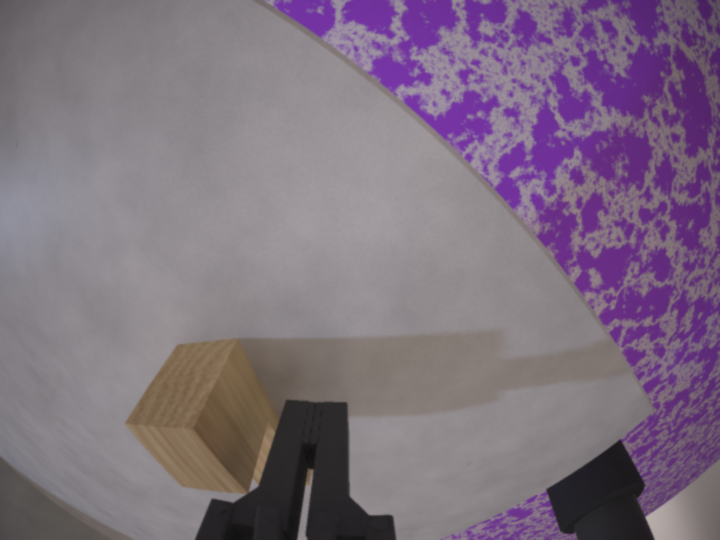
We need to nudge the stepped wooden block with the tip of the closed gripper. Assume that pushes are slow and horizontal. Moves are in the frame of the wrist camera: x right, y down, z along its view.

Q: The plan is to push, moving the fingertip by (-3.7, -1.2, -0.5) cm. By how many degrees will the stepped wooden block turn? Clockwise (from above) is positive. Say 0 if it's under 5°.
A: -24

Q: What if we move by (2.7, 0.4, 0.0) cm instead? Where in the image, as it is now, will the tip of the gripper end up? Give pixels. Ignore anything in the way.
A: (386, 426)

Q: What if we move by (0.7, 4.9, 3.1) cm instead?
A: (341, 474)
